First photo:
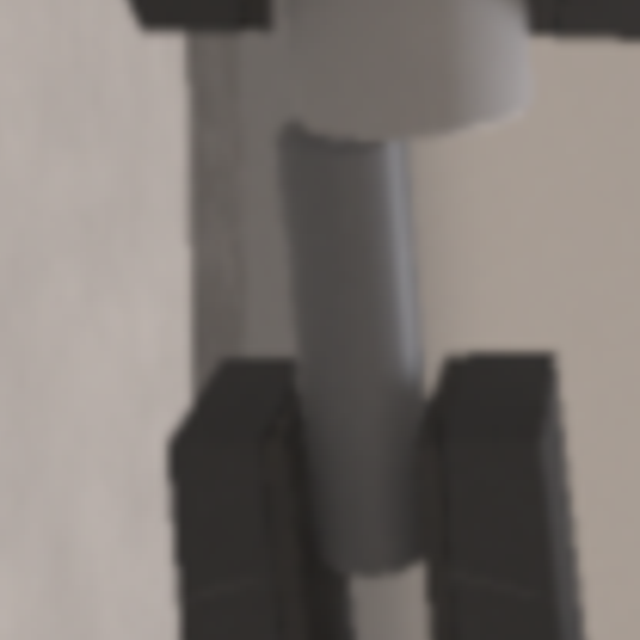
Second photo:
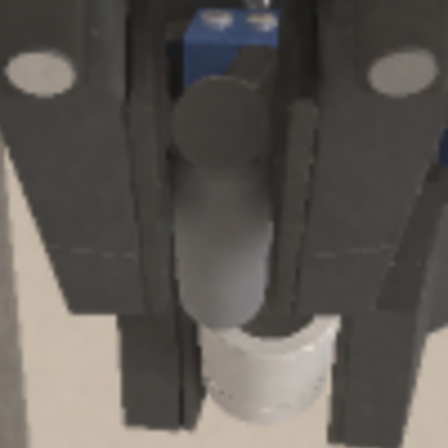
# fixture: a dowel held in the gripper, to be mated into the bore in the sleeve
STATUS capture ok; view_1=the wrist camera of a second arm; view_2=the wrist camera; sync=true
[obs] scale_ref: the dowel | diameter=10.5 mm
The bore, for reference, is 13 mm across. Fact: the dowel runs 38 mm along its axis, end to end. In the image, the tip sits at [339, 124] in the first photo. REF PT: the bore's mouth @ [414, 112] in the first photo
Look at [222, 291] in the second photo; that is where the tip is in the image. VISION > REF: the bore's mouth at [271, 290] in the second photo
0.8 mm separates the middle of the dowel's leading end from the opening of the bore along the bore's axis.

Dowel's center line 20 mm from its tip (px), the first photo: [360, 361]
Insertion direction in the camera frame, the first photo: [-0.08, -0.90, -0.42]
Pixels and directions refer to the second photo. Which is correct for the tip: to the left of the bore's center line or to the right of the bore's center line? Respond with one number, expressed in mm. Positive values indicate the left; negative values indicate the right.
6.0
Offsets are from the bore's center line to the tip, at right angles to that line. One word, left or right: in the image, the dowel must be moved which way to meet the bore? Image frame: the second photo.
right
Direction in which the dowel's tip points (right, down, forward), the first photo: [-0.08, -0.88, -0.46]
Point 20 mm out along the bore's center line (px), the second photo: [278, 206]
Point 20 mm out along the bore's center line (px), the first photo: [431, 356]
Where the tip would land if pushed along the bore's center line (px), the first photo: [338, 114]
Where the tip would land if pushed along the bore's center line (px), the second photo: [222, 294]
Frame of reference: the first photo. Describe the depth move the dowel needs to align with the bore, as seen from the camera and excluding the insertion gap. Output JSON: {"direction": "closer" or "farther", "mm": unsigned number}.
{"direction": "closer", "mm": 1.5}
